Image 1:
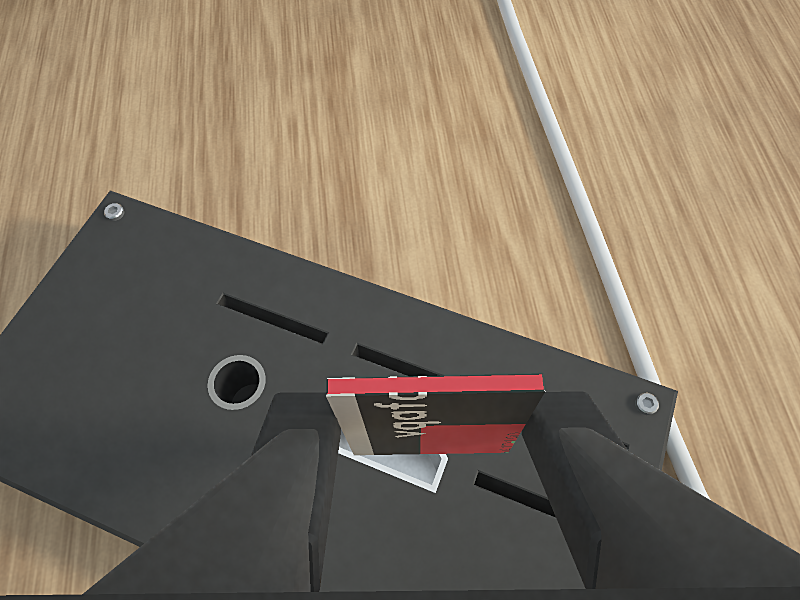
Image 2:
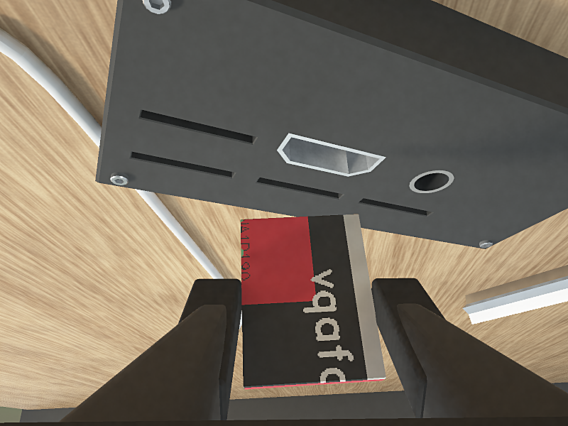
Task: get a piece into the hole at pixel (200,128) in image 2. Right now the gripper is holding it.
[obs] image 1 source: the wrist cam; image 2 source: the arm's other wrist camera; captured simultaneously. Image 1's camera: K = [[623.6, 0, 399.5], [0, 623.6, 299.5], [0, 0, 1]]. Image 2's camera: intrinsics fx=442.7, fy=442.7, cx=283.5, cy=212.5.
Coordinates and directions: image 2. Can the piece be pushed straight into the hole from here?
Not yet. Turn the piece 23 deg clockwise, as seen from its back end. Shift the piece 20.5 mm to the left and 4.6 mm toward the viewer. Then slide it straight in.
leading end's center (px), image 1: [430, 447]
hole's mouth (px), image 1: [540, 503]
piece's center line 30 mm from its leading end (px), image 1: [434, 389]
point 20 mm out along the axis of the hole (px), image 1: [566, 481]
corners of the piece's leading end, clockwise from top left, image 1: [354, 442], [507, 439], [508, 452], [353, 455]
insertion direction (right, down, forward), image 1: [0.01, 0.46, 0.89]
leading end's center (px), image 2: [299, 218]
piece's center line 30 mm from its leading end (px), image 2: [313, 371]
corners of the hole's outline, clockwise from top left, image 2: [141, 110], [256, 137], [252, 144], [140, 118]
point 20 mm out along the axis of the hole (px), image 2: [195, 211]
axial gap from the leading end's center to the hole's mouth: 19.3 mm
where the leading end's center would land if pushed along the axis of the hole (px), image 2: [294, 142]
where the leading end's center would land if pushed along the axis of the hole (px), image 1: [426, 473]
